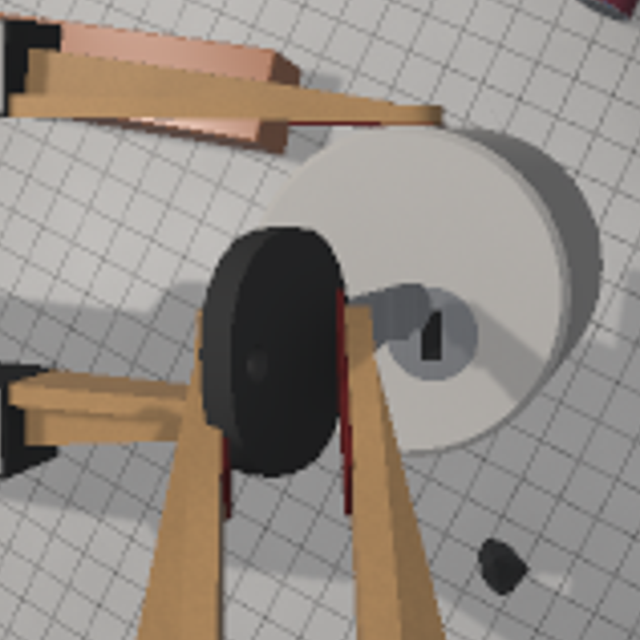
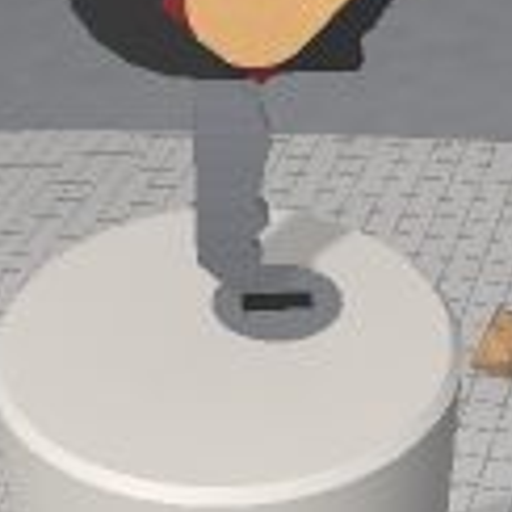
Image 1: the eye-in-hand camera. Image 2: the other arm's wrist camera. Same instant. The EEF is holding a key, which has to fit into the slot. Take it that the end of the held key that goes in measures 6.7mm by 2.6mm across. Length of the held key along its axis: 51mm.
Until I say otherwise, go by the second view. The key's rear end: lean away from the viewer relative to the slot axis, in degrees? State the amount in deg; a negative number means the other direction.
-11
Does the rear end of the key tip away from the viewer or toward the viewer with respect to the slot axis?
Toward
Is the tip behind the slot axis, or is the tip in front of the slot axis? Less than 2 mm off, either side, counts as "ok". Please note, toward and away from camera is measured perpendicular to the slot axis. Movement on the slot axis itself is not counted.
ok
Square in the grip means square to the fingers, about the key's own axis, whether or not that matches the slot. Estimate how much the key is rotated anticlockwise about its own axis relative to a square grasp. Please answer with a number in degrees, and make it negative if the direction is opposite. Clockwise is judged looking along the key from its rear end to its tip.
0
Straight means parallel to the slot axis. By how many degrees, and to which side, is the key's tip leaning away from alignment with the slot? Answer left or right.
2 degrees, left
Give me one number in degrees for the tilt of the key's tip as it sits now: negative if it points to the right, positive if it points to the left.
+2°
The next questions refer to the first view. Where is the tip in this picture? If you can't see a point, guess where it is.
[422, 306]
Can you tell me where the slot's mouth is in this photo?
[431, 334]
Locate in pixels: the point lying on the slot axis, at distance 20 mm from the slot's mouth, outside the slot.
[396, 356]
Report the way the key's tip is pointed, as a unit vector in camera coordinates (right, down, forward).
[0.52, -0.10, 0.85]
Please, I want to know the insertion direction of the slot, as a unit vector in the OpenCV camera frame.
[0.35, -0.09, 0.93]
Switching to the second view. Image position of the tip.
[232, 274]
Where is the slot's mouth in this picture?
[277, 301]
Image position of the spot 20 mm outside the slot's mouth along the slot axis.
[274, 120]
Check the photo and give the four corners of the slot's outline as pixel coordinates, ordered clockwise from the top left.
[240, 295], [311, 290], [314, 308], [242, 312]
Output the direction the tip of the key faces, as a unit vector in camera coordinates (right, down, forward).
[0.03, 0.55, 0.83]
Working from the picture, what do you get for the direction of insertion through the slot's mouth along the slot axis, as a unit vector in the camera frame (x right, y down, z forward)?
[0.06, 0.70, 0.71]
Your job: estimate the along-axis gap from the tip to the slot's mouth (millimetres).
3.8
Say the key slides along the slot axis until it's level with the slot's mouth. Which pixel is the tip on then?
[233, 306]
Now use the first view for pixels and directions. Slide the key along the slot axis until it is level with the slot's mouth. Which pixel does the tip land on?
[428, 303]
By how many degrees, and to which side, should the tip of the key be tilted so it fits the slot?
11° to the left
